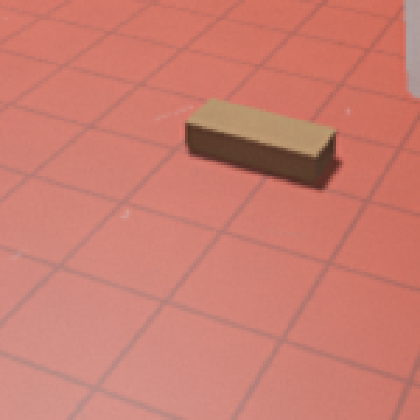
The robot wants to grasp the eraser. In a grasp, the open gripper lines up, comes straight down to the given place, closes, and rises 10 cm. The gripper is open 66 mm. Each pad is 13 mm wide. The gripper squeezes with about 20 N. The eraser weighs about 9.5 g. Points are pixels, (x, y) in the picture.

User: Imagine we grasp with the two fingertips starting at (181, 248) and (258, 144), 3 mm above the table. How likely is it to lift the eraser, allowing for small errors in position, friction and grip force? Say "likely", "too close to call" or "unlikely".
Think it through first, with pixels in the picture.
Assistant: Way in: a finger hits the eraser at (246, 123).
Answer: unlikely
